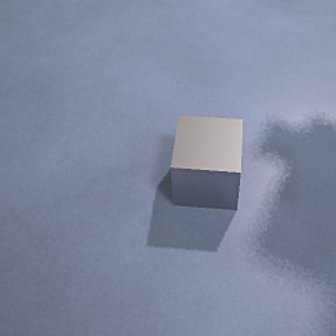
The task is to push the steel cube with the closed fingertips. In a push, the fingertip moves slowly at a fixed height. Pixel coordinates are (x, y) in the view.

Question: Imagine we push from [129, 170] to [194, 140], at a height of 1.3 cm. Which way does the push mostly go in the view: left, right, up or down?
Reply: right

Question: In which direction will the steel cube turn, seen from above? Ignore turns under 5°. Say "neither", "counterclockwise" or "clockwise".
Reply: clockwise
